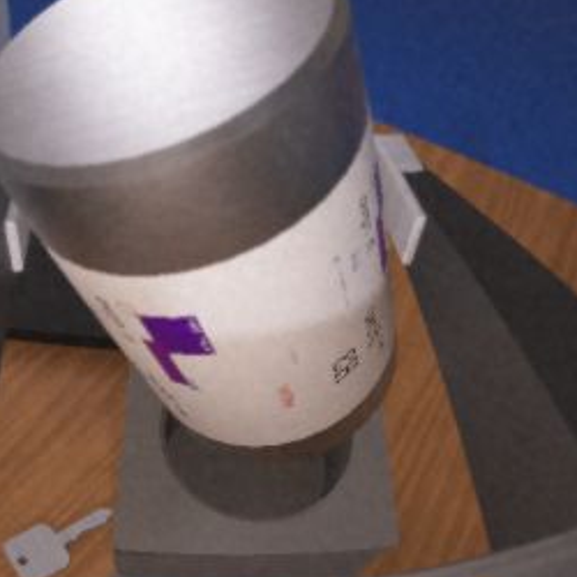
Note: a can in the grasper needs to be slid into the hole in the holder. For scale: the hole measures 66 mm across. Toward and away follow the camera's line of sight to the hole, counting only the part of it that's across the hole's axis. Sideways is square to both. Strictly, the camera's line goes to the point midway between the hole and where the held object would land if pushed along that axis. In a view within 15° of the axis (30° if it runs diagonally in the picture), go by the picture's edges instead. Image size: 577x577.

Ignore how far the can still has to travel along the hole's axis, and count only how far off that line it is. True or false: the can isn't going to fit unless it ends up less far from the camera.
False
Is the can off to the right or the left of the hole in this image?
The left
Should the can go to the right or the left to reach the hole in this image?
The right
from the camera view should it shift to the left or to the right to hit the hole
to the right
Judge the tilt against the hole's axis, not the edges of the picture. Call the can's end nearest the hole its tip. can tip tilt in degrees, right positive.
19
